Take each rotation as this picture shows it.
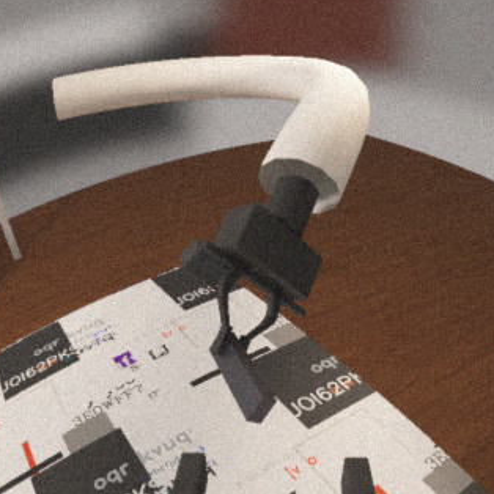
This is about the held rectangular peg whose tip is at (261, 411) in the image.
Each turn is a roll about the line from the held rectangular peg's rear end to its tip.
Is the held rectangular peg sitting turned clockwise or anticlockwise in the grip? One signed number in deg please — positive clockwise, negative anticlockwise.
-10.2
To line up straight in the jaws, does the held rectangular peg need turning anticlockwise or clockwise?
clockwise
